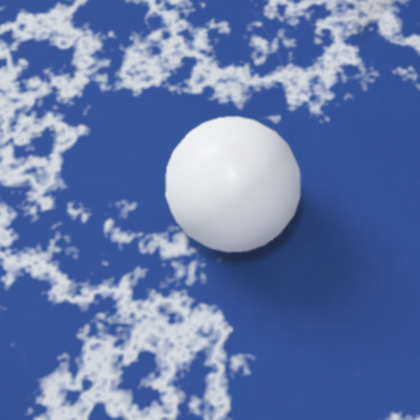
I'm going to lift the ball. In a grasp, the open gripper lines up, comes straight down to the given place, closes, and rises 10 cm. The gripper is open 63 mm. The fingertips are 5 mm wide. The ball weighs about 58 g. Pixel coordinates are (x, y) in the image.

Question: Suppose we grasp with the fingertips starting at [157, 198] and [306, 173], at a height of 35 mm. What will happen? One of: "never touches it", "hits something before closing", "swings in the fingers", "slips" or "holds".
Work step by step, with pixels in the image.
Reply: Way in: clear.
The fingers overlap it by 22 mm from their tips.
Width at the pads: 54 mm
Once gripped, the pads press on it about 15° from head-on.
Weight: about 58 g
Center of mass: [233, 184], 5 mm horizontally from the middle of where it's gripped
The pads can hold that.
Answer: holds
